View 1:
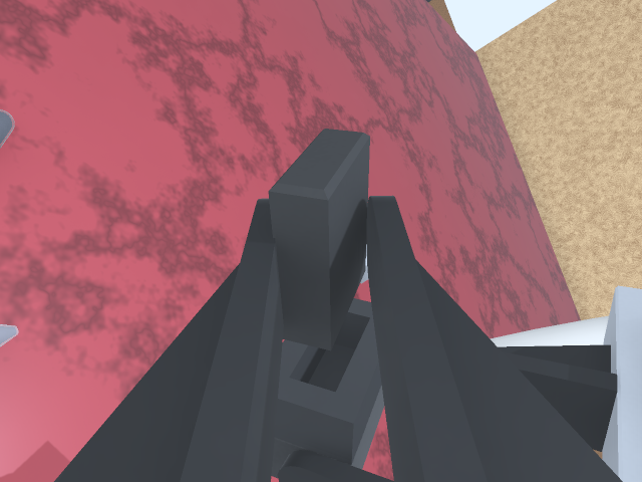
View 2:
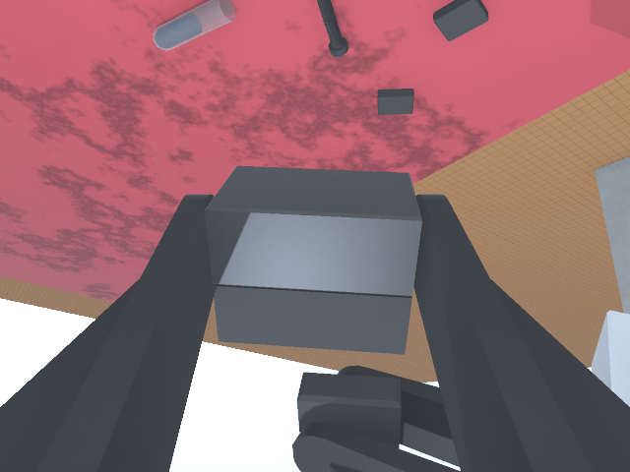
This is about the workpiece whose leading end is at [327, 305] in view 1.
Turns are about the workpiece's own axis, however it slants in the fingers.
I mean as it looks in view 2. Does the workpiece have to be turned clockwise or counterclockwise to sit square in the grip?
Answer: Clockwise
